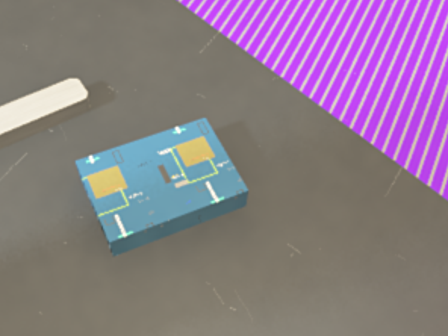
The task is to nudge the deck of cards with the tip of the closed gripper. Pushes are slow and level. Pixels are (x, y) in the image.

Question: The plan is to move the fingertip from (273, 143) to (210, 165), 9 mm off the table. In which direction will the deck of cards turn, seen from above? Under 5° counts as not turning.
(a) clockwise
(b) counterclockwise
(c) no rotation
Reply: c
